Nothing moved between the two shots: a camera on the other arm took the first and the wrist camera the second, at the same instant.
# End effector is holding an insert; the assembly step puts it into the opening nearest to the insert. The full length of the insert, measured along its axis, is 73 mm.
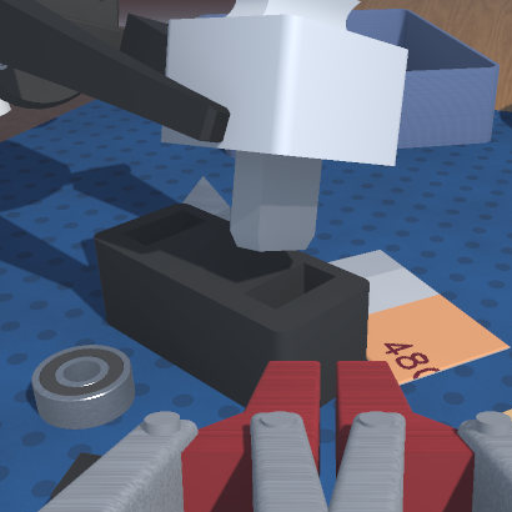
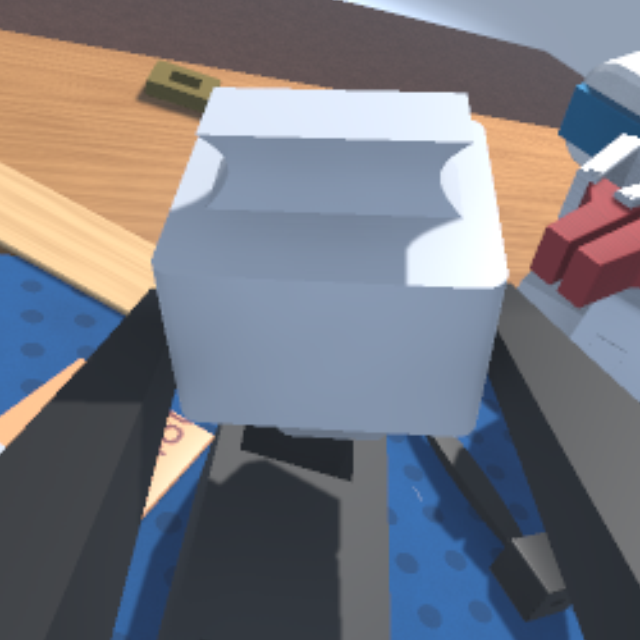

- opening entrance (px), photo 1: (290, 284)
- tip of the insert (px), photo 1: (272, 248)
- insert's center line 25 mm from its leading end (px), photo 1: (279, 162)
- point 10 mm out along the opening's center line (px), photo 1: (290, 255)
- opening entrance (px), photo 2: (299, 445)
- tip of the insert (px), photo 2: (333, 421)
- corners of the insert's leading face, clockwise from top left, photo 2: (290, 403), (378, 408), (377, 440), (286, 435)
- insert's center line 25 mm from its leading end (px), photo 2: (334, 339)
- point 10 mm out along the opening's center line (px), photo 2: (312, 414)
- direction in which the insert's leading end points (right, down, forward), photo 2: [0.02, 0.72, 0.69]
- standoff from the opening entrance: 12.7 mm
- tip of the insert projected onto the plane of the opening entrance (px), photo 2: (314, 460)
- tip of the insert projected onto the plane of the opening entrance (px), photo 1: (273, 285)
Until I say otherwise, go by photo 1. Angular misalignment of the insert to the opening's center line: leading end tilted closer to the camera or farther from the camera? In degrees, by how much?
20° closer
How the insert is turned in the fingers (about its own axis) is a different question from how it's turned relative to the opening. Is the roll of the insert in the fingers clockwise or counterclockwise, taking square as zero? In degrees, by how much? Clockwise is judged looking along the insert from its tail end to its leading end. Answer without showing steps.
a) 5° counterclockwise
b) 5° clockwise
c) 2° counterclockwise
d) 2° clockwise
b
